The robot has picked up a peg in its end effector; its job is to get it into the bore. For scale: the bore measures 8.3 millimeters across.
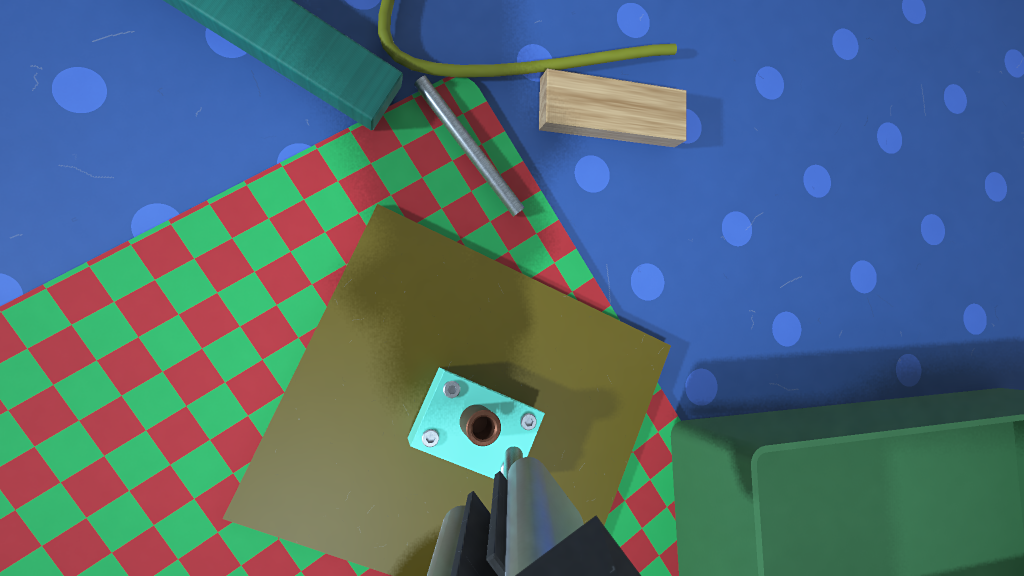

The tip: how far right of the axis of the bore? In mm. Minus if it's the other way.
7.9
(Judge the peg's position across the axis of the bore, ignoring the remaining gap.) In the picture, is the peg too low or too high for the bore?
It's too low in the picture.
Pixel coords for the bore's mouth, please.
(484, 428)
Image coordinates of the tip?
(513, 455)
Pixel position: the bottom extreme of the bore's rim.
(483, 440)
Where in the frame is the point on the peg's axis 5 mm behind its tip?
(513, 460)
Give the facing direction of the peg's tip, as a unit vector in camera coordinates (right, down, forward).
[0.00, 0.00, 1.00]
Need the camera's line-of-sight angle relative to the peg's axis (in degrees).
17°
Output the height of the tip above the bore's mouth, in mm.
11.6 mm
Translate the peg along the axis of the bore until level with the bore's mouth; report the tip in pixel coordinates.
(505, 448)
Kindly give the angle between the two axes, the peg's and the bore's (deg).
15°
